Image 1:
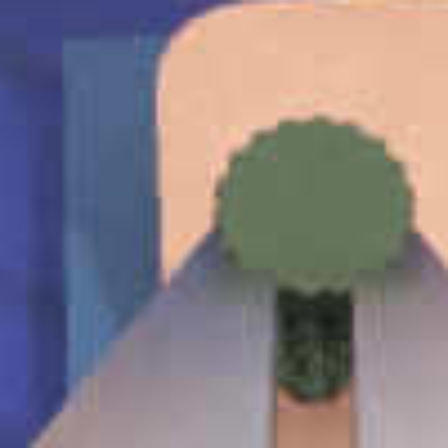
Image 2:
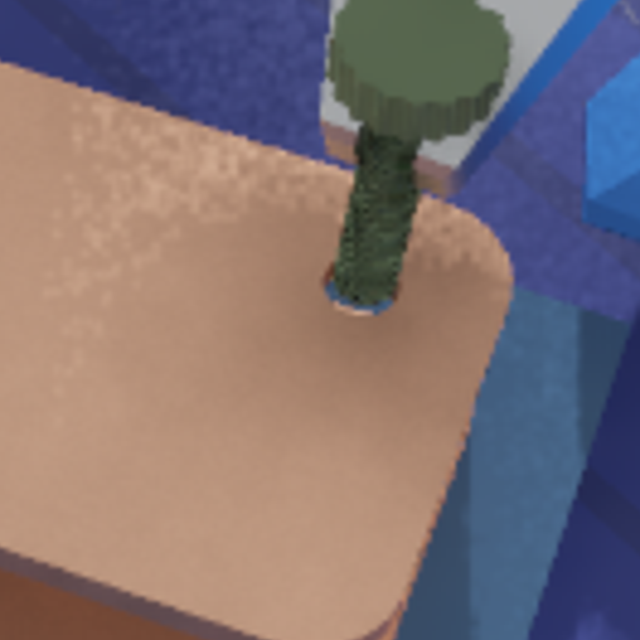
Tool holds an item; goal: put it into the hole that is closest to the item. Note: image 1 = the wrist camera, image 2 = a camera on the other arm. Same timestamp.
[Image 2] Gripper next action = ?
It's lined up and straight, so slide it straight in.
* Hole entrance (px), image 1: (315, 370)
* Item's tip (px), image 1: (314, 374)
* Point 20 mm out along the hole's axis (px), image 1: (314, 273)
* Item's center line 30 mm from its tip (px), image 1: (314, 218)
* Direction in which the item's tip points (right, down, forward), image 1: [0.00, 0.42, 0.91]
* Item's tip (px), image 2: (364, 280)
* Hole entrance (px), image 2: (361, 284)
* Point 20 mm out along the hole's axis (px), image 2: (397, 141)
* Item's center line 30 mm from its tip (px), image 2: (417, 56)
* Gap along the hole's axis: 0.2 mm
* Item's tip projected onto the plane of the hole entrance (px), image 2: (364, 282)
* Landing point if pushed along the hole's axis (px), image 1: (314, 374)
